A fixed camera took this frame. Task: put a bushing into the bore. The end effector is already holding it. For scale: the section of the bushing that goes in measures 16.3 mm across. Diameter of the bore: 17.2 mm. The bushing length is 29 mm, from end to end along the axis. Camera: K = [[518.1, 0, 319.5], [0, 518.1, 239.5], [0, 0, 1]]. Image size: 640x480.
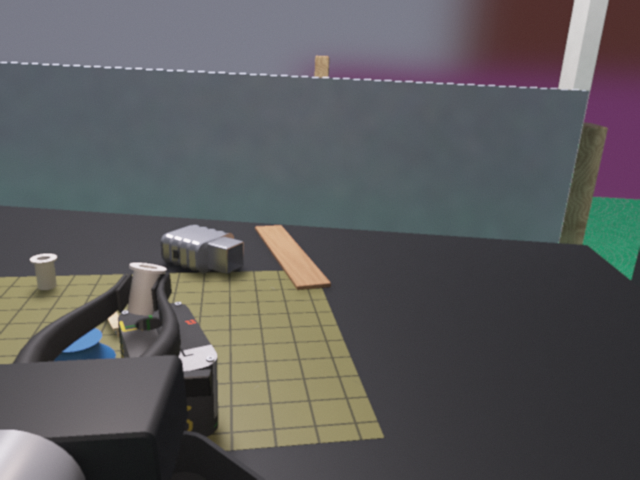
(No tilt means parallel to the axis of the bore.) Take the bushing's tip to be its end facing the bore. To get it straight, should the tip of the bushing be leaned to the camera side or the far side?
Lean it 11° to the far side.
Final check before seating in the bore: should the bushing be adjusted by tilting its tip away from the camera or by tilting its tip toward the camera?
It should be adjusted by tilting its tip 11° away from the camera.
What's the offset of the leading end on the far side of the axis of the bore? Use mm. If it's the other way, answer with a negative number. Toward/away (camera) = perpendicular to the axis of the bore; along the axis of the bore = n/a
-4.1
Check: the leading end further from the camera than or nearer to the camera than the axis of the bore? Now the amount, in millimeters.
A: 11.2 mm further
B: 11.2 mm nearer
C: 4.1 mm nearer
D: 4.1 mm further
C
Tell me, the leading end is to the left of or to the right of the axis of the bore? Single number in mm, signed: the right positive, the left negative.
-4.6
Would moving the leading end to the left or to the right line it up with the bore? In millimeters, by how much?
4.6 mm right
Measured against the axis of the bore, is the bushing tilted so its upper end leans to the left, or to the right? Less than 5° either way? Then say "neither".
Right
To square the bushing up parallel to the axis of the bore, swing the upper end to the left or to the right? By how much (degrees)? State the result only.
13° left
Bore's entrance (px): [149, 323]
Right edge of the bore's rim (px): [163, 321]
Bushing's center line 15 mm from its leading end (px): [144, 288]
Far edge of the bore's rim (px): [148, 317]
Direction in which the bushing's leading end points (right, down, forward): [-0.18, 0.98, 0.06]
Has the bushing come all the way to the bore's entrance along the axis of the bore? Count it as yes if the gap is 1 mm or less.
No
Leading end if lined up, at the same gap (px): [148, 308]
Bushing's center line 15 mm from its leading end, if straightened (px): [139, 289]
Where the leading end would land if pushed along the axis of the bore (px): [141, 327]
